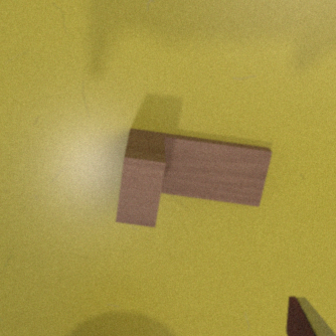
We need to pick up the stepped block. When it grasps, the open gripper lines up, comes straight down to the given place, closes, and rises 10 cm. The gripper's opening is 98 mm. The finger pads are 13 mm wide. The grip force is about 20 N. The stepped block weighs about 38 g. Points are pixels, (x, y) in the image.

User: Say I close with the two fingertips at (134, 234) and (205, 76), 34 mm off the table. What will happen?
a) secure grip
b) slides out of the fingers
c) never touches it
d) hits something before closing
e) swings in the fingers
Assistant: a
